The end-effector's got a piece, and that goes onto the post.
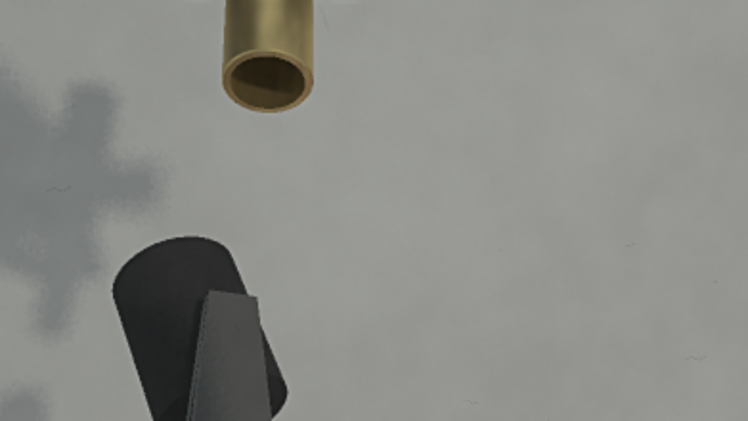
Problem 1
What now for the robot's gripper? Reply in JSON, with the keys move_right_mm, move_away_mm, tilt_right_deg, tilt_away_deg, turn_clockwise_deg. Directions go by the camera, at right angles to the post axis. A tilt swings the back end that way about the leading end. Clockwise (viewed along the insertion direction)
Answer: {"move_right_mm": 10.8, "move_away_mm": -17.2, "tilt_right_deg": -20, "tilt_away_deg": 9, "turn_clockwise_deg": 0}
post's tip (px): (267, 83)
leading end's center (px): (173, 278)
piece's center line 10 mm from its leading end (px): (195, 337)
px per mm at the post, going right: 7.9
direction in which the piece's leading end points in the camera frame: [-0.36, -0.79, 0.49]
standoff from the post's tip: 19 mm
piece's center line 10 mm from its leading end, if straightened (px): (168, 345)
